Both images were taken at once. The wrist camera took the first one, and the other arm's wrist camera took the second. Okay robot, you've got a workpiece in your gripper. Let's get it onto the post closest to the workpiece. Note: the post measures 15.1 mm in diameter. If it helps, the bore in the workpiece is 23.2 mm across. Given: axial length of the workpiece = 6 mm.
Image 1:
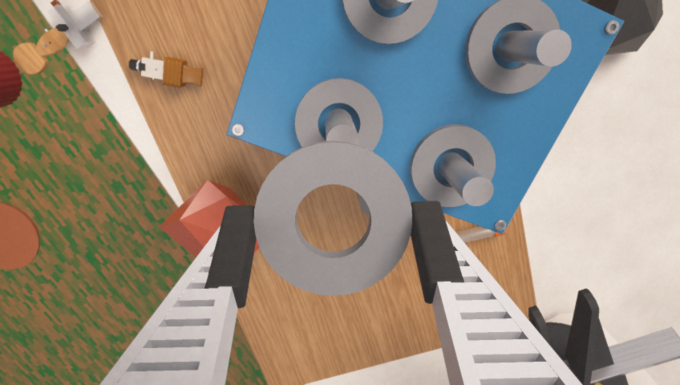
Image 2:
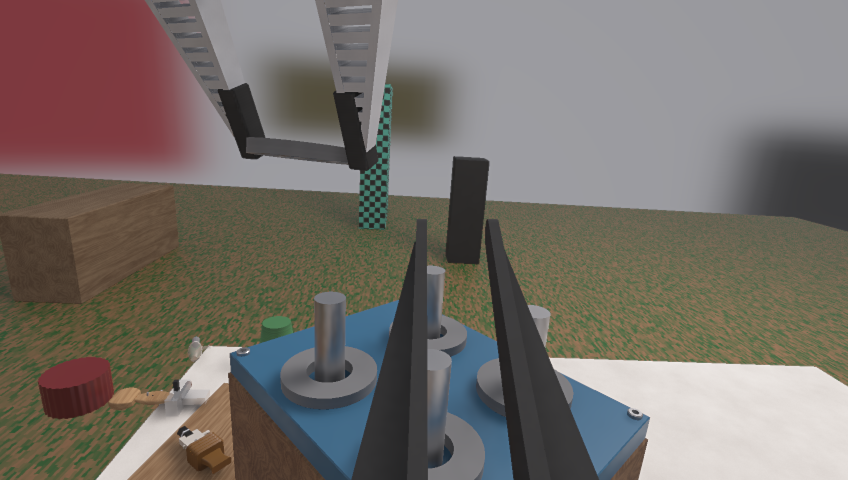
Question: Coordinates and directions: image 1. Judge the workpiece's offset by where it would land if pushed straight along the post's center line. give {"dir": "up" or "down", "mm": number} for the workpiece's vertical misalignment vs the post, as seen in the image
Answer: {"dir": "down", "mm": 9}

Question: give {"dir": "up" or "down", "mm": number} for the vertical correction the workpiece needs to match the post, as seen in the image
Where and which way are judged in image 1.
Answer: {"dir": "up", "mm": 9}

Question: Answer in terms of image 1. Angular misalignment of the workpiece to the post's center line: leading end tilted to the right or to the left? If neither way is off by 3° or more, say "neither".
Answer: neither

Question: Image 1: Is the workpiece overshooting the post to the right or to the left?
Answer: left

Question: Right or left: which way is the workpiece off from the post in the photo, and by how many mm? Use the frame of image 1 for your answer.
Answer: Left, 6 mm

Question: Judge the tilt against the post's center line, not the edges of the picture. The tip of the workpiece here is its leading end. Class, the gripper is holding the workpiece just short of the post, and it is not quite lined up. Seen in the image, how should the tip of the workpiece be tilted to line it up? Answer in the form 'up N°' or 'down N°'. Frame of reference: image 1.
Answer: up 9°

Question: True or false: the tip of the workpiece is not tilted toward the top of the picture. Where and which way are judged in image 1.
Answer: True
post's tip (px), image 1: (342, 141)
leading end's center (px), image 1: (333, 216)
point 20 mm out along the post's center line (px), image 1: (345, 152)
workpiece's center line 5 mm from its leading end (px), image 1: (333, 220)
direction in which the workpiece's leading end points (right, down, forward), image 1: [-0.01, -0.20, 0.98]
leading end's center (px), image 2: (305, 159)
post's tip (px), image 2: (330, 297)
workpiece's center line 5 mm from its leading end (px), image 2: (306, 147)
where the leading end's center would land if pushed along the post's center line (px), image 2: (307, 301)
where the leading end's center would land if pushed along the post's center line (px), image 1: (328, 159)
